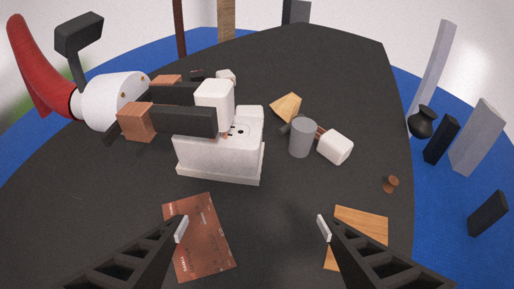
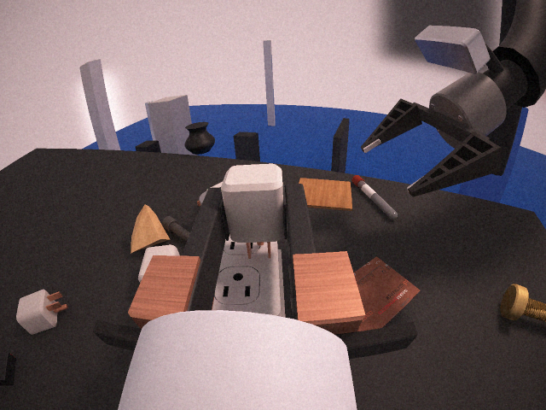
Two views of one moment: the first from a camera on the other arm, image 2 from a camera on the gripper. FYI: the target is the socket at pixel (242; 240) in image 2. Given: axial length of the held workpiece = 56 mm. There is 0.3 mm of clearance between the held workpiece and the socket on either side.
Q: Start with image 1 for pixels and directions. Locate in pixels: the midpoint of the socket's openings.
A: (235, 131)
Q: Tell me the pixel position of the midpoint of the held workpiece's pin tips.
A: (219, 136)
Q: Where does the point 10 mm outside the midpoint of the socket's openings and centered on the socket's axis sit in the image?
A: (234, 123)
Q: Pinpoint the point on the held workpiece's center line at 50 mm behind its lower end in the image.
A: (214, 91)
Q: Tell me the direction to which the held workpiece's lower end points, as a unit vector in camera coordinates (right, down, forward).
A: [-0.03, 0.73, 0.68]
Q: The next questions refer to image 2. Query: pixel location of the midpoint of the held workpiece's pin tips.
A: (260, 249)
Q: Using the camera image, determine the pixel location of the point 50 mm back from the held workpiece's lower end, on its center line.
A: (253, 182)
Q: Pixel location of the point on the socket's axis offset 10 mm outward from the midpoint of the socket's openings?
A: (240, 229)
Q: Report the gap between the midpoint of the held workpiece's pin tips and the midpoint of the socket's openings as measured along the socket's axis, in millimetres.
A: 2.1 mm
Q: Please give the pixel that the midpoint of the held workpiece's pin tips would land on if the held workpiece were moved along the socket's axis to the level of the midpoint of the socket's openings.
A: (260, 252)
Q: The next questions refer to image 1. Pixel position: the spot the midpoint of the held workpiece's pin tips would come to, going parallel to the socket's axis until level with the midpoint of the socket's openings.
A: (219, 138)
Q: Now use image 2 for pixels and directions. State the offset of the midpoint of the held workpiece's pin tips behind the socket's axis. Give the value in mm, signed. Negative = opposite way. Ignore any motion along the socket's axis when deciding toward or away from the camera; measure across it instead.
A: -14.5
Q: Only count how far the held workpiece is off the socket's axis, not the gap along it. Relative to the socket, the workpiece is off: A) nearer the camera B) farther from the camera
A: A
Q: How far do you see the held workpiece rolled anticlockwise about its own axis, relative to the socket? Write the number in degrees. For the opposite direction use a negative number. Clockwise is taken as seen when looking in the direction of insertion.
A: -1
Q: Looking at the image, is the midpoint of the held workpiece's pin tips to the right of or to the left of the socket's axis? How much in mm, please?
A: right, 11.3 mm
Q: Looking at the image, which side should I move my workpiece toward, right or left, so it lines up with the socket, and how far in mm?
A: Left, 11.3 mm
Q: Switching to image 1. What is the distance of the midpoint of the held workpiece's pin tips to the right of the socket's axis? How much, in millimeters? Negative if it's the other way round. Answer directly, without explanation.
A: -16.0
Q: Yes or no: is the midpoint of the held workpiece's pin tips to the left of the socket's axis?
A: yes
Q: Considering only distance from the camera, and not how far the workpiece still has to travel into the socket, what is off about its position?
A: It is too close to the camera
